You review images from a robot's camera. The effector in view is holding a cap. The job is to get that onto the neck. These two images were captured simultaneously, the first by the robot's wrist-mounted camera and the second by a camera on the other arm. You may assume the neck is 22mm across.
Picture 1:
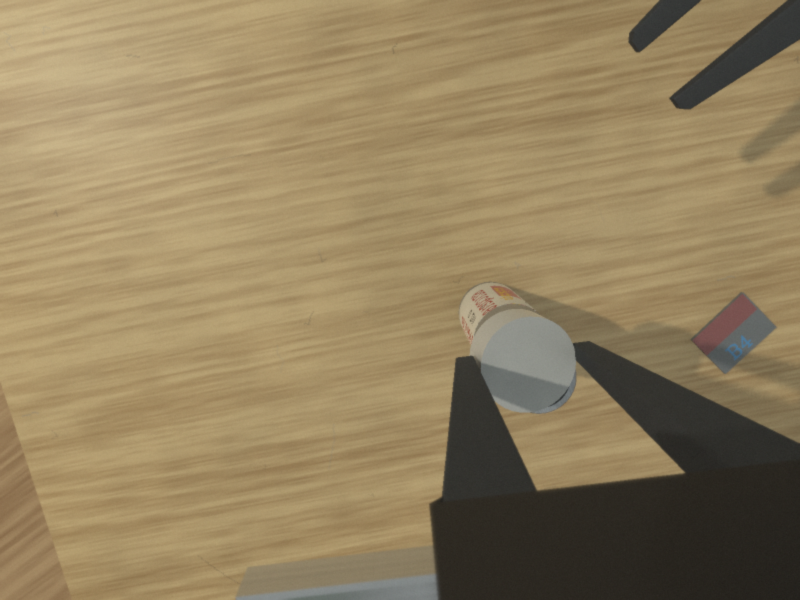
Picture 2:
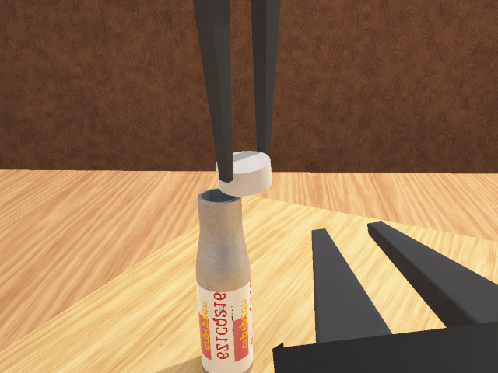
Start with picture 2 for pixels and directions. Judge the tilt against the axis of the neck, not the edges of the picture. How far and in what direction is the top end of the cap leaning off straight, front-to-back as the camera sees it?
6° toward the camera
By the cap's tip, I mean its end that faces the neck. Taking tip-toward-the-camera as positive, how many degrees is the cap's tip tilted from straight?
-6 degrees
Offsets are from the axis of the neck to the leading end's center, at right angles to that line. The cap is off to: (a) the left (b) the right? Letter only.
b
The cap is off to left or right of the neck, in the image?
Right
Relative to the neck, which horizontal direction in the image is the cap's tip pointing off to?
Right
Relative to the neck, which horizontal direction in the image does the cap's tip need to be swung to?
Left
